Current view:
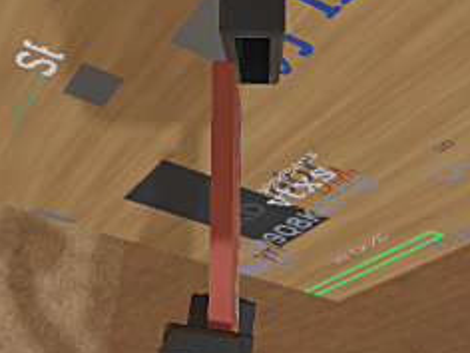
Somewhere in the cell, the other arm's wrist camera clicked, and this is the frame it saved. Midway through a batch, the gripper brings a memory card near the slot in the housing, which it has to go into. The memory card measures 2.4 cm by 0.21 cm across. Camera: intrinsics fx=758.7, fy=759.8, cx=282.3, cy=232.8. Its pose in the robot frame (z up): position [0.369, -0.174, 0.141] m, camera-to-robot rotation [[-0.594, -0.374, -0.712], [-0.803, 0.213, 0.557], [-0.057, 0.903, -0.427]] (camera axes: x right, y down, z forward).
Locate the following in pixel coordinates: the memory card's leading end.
[229, 87]

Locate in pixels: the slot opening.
[254, 64]

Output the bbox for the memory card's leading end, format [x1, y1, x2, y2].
[212, 60, 241, 108]

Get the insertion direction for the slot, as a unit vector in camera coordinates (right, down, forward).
[0.02, -1.00, -0.03]

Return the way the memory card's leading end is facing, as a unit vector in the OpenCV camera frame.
[0.01, -1.00, 0.02]

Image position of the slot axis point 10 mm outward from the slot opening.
[252, 153]

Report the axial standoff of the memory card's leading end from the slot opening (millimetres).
3 mm

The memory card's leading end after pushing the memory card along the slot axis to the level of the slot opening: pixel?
[229, 62]

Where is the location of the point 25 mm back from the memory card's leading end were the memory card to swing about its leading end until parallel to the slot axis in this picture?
[225, 312]

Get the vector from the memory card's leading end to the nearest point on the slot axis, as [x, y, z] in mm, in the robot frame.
[-2.1, -1.7, -0.4]

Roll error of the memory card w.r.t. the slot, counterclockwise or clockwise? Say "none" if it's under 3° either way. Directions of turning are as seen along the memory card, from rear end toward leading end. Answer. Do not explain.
none

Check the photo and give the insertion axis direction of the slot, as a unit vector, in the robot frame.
[0.38, -0.24, -0.89]

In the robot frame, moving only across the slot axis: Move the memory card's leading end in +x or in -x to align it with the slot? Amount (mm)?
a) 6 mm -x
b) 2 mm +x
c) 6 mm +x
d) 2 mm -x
d

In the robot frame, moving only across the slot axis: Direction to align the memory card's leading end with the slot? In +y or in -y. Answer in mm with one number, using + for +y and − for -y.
-2

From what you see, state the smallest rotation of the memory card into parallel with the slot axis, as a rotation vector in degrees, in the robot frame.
[-2, -2, 0]

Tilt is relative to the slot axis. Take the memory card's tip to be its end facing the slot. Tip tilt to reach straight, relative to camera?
3° toward the camera.

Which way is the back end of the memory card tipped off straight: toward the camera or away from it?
The back end is tipped toward the camera.
